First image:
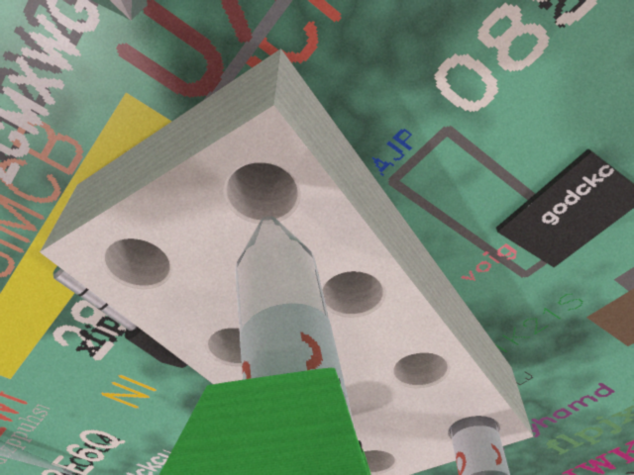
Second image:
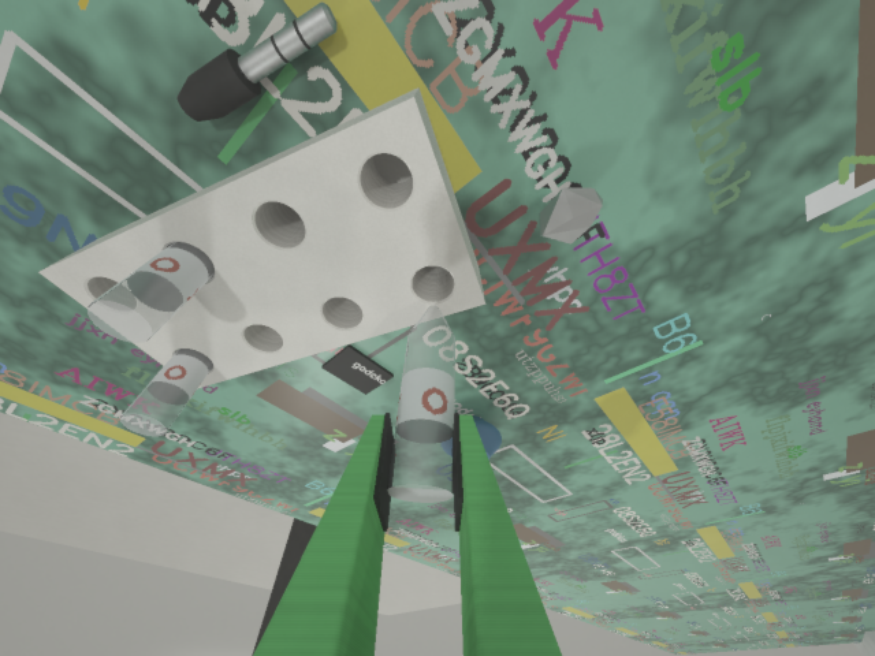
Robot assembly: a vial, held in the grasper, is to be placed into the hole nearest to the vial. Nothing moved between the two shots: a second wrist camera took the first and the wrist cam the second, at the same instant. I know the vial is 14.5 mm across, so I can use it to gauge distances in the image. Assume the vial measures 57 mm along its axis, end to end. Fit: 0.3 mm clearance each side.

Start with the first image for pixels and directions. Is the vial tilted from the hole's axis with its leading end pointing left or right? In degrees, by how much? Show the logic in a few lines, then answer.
Leading end at [268, 223]
30 mm back along its center line: [287, 343]
If it were straight, that would be at [256, 343]
The difference has a component of 30.7 px right
At about 6.39 px/mm, that's 30.7 / 6.39 = 4.8 mm
Its tail end leans asin(4.8 / 30) = 9° that way, so its leading end points left
Final answer: 9° left

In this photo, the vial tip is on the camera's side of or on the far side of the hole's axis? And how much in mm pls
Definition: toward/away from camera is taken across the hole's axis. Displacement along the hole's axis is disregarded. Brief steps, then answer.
The first image: leading end at [268, 223], hole at [262, 194]
The second image: leading end at [433, 309], hole at [433, 285]
Let g be the gap along the axis, d the offset away from the first image's camera, and s the offset to the right in the first image
s ≈ 2.0 mm
In the first image it looks 5.5 mm out along the axis: 0.59 g + 0.81 d - 0.01 s = 5.5
In the second image it looks 7.8 mm out along the axis: 0.54 g - 0.29 d + 0.79 s = 7.8
Solving: g = 10.9 mm, d = -1.1 mm
Final answer: 1.1 mm to the camera's side
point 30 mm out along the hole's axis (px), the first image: [249, 297]
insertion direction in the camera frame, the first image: [0.00, -0.65, 0.76]
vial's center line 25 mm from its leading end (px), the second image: [429, 372]
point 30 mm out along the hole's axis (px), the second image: [432, 343]
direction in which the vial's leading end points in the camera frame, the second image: [0.05, -0.76, 0.65]
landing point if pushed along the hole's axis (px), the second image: [434, 290]
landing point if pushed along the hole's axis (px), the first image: [272, 191]
